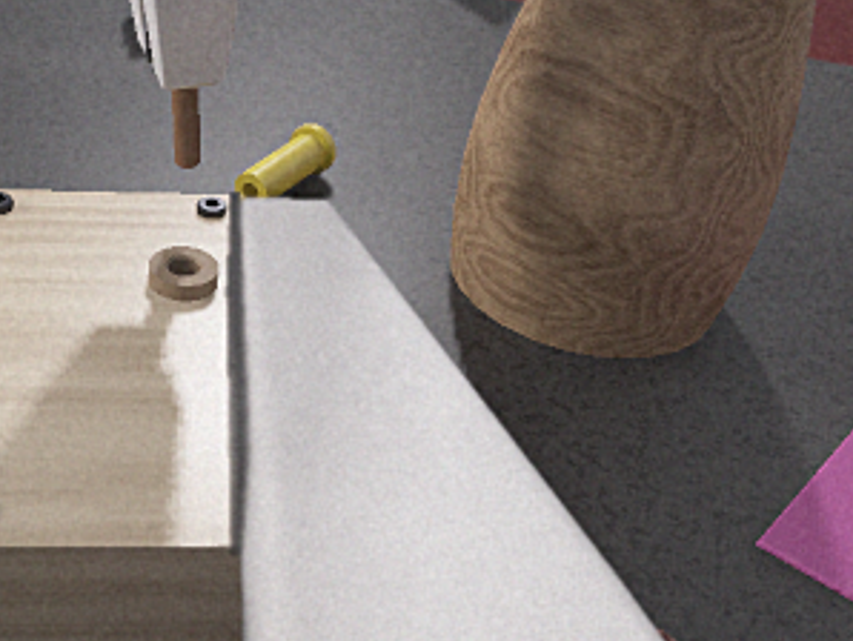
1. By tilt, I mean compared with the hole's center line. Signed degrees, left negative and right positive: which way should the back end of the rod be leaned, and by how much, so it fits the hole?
+5°

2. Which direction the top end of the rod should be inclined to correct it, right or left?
It should be inclined to the right.

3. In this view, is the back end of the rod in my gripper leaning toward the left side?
Yes

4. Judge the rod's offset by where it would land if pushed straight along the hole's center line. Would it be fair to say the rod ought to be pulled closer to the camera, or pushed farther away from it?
pulled

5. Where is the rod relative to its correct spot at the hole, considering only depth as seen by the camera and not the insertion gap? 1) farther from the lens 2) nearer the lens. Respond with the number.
1

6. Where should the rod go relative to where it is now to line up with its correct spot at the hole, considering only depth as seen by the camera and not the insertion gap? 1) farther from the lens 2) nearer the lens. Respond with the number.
2
